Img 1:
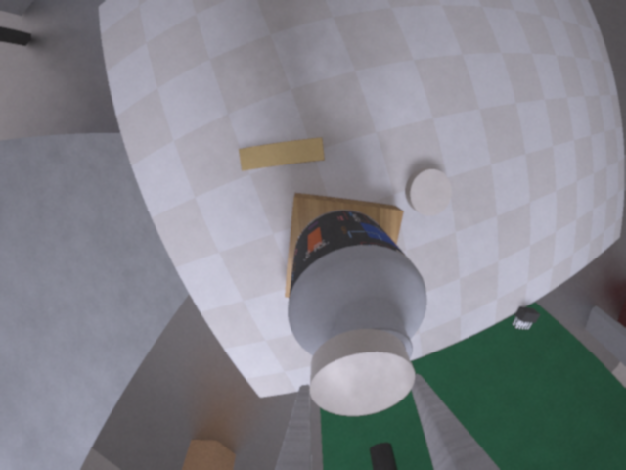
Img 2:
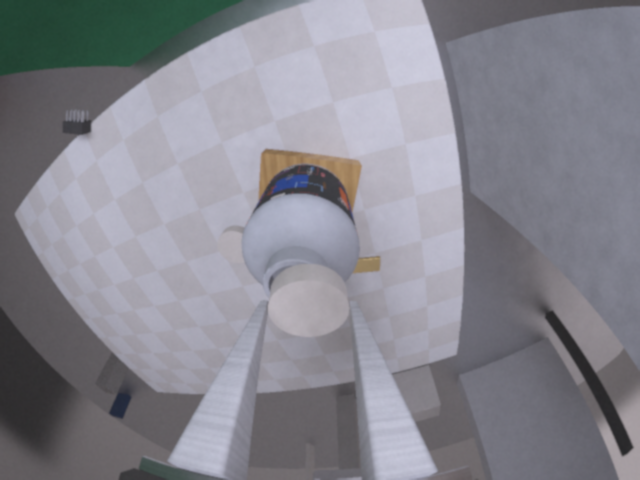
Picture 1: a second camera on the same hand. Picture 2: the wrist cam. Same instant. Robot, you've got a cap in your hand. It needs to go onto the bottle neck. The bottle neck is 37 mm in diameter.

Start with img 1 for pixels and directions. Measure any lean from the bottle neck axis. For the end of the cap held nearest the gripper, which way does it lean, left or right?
left
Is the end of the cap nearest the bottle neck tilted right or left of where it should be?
right
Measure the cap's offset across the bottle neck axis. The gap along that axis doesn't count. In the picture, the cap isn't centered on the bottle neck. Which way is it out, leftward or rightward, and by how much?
Leftward, 6.4 mm
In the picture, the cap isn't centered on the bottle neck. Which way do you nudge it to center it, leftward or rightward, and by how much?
Rightward, 6.4 mm
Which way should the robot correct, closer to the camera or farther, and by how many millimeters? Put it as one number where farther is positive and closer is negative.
+3.4 mm
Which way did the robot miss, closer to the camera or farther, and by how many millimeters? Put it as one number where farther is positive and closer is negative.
-3.4 mm
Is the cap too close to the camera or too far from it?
Too close
